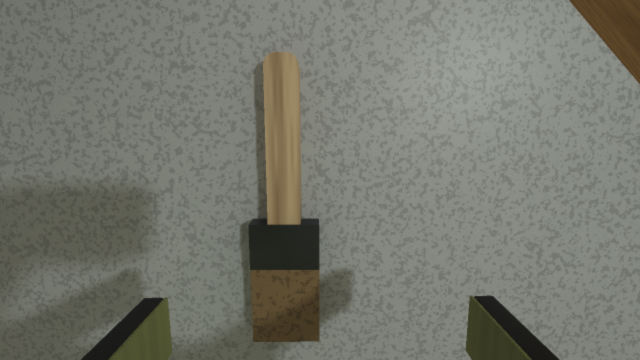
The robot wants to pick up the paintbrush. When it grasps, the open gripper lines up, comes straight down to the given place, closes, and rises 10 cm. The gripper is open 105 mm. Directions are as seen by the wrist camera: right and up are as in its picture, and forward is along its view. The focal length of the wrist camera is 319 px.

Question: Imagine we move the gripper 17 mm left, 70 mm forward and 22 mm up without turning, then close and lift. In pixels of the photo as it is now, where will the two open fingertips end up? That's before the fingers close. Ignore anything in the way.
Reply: [198, 231] and [381, 230]

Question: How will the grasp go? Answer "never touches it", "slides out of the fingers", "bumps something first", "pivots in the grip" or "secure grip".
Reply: secure grip
